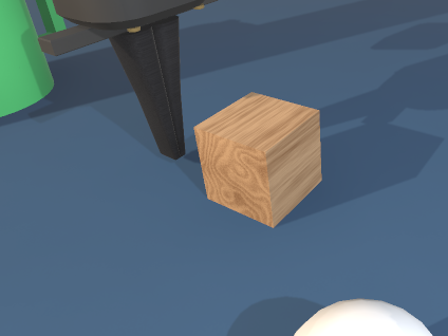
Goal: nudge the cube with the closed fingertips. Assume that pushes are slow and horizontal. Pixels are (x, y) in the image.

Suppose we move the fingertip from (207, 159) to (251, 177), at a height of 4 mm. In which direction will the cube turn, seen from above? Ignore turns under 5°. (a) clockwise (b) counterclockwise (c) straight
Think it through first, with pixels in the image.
In the image, it goes mostly right.
The center of mass is at (261, 155). Projected to the push's height, it's at (264, 182).
The push's line passes through the center of mass.
Pushing right, through the center of mass, slides it with almost no turn.
Answer: c
